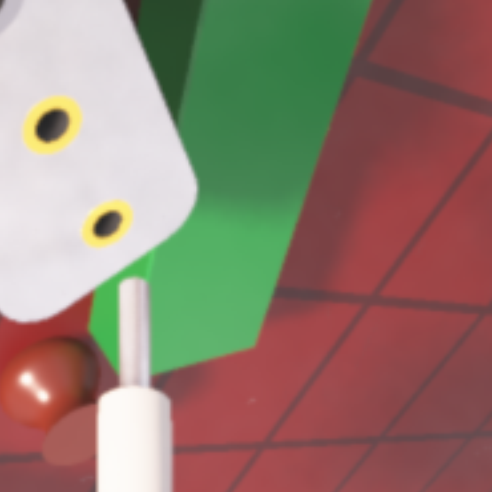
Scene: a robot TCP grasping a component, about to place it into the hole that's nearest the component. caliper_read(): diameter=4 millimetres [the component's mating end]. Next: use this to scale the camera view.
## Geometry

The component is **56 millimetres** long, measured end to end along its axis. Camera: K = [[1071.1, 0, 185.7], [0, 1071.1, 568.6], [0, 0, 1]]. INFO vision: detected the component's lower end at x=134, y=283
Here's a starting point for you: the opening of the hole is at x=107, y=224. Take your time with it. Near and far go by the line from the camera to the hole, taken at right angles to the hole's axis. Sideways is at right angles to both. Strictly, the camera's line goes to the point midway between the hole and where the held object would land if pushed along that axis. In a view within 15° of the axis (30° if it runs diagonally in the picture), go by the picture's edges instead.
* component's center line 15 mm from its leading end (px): x=134, y=384
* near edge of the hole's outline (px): x=100, y=214
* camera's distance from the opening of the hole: 14.7 cm
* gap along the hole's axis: 7 mm
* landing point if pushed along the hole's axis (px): x=110, y=248
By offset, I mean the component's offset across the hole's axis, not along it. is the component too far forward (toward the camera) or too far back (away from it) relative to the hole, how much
too far back, 4 mm
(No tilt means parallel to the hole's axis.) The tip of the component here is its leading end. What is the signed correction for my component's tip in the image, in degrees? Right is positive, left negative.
-29°
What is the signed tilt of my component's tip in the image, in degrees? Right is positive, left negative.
29°
